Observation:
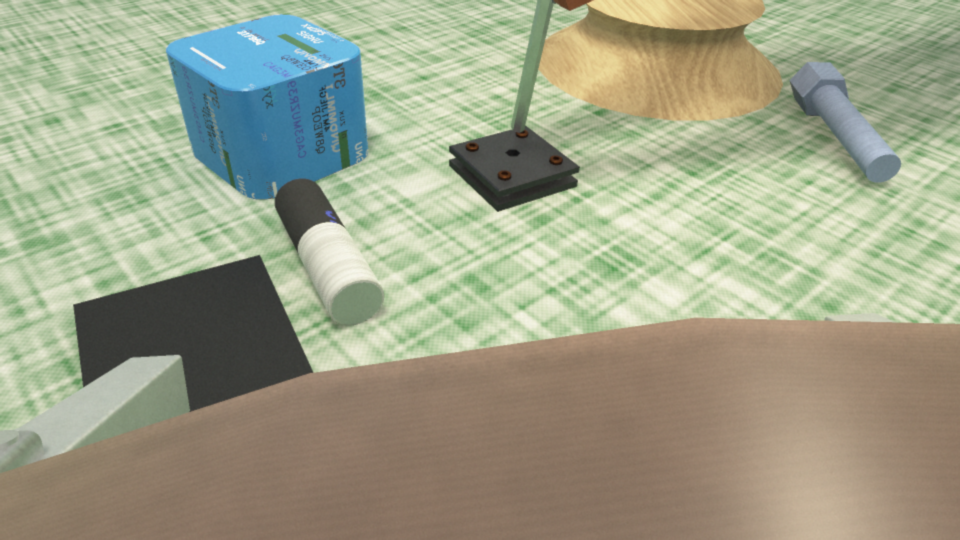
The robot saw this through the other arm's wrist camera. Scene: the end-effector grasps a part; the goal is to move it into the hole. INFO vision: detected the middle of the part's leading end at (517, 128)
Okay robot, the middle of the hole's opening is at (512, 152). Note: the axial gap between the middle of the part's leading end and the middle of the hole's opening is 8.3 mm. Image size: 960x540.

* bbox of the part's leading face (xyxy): [510, 124, 523, 133]
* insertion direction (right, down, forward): [-0.03, 0.77, 0.63]
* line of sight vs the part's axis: 53°
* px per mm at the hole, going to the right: 3.1
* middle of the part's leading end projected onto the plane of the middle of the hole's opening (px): (515, 152)
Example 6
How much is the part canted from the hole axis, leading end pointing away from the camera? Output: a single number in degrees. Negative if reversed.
10
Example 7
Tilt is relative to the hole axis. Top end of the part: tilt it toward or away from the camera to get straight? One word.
away
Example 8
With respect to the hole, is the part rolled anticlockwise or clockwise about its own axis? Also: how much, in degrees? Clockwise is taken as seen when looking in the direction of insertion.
Can't tell exactly from this view: somewhere between 19° clockwise and 14° anticlockwise. A closer look or another angle would help.
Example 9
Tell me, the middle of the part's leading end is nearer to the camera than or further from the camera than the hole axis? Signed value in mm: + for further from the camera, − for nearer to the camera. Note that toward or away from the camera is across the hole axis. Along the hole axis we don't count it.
0.7
